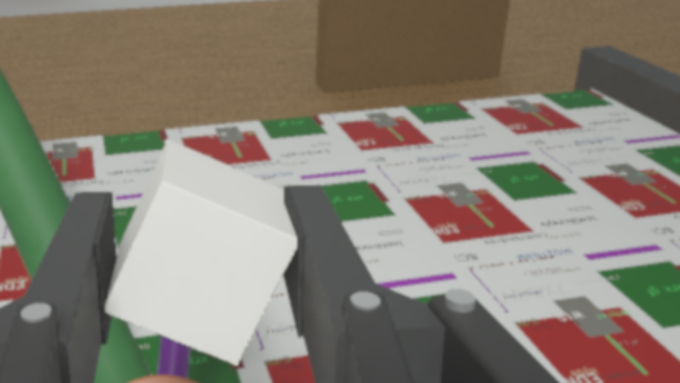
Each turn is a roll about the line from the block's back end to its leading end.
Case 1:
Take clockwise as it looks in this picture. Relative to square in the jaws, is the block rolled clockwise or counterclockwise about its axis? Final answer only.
clockwise
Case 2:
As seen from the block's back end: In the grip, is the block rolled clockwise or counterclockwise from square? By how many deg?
clockwise, 26 degrees
